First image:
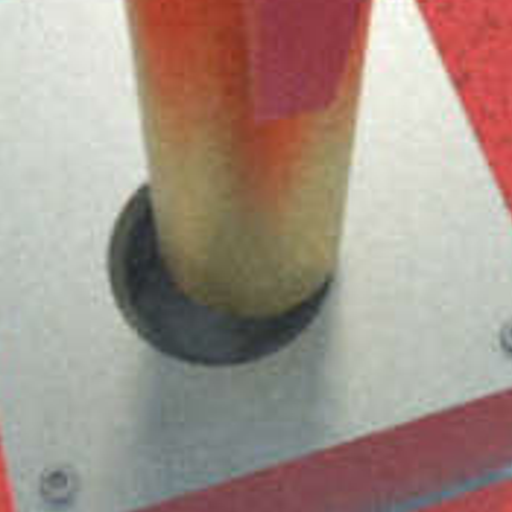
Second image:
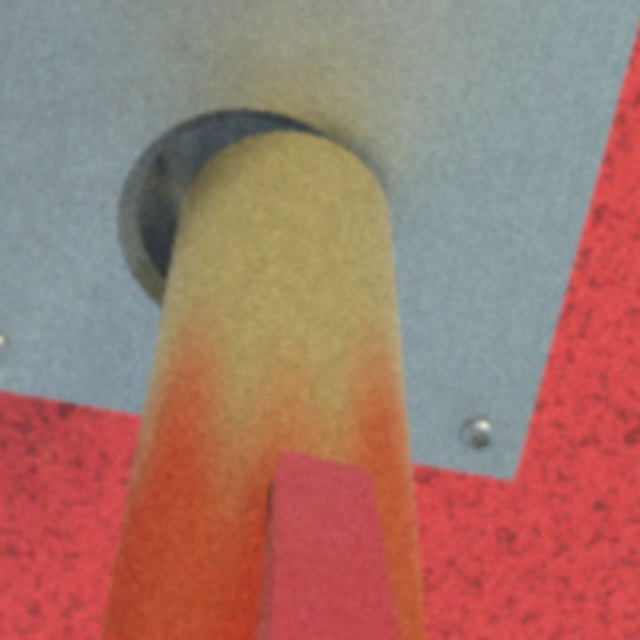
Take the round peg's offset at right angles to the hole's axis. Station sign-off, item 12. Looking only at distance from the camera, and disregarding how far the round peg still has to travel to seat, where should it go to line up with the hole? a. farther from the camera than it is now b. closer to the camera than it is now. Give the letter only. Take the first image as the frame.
b

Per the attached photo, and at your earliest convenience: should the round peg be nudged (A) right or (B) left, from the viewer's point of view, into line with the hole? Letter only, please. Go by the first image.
B

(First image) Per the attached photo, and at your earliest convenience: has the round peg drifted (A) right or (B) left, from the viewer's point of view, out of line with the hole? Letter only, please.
A

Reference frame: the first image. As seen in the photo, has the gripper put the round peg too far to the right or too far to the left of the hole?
It has put it too far to the right.
